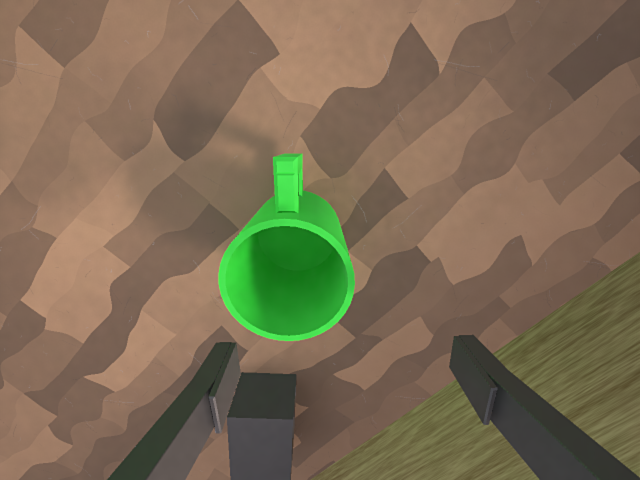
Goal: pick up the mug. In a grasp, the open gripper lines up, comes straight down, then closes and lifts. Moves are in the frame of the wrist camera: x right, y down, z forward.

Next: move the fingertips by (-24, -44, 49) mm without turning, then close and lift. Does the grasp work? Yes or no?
Yes

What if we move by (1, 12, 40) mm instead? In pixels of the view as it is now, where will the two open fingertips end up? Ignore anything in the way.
(261, 348) and (419, 343)

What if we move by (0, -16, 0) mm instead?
(238, 320) and (450, 313)

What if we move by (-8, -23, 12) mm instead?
(230, 297) and (422, 292)

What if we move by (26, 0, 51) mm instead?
(307, 321) and (454, 317)
